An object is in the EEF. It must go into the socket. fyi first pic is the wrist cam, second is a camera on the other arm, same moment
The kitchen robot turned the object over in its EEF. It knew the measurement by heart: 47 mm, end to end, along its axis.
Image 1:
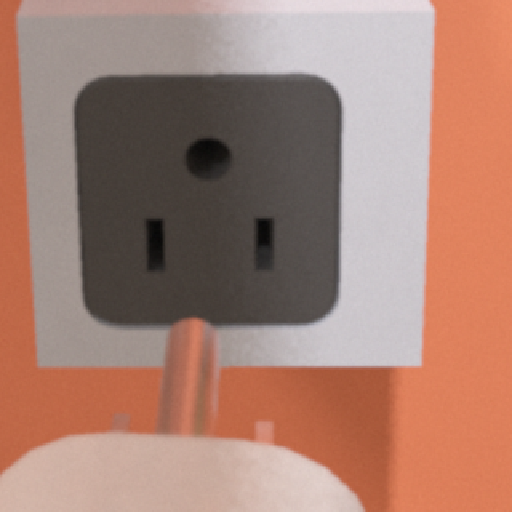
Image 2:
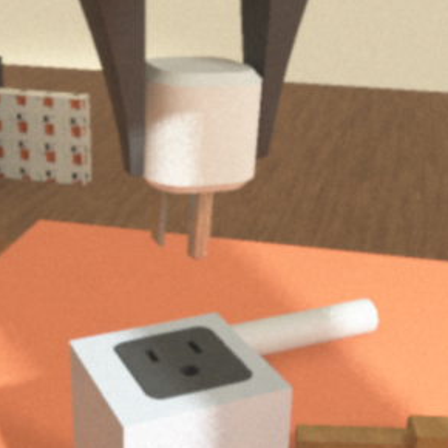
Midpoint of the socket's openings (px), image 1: [209, 205]
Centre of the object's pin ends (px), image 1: [193, 396]
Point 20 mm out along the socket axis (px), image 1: [210, 308]
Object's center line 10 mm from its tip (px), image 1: [186, 478]
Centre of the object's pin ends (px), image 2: [187, 247]
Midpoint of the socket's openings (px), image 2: [180, 360]
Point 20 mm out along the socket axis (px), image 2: [181, 293]
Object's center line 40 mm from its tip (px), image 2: [196, 95]
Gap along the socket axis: 3.3 cm
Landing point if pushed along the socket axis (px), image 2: [186, 358]
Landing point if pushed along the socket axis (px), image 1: [194, 206]
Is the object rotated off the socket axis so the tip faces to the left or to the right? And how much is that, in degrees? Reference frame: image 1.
Right, 3°
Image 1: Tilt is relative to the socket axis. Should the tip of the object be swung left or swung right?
It should be swung left.
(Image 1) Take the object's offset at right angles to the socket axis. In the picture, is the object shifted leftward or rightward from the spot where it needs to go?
It's shifted leftward.
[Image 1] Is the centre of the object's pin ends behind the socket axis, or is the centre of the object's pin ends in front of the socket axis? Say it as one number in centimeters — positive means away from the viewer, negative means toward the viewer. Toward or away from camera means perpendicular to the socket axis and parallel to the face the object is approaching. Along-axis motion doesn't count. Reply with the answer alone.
0.0
